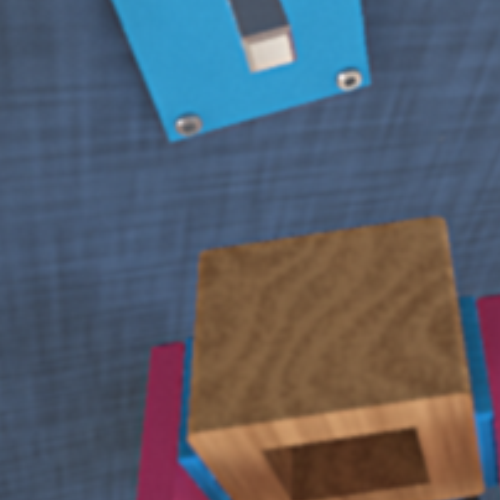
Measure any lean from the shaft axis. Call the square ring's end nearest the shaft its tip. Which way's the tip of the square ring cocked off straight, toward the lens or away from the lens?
Away

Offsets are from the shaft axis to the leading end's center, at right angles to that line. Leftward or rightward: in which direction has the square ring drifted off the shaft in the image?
Leftward

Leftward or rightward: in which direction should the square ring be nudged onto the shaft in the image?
Rightward

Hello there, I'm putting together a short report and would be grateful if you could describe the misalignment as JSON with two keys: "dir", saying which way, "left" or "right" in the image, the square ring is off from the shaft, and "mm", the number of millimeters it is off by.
{"dir": "left", "mm": 2.0}

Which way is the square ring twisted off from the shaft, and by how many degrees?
Counterclockwise, 3°

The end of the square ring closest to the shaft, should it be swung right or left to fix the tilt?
It should be swung left.

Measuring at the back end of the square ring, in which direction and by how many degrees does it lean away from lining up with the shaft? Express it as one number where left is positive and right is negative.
+14°
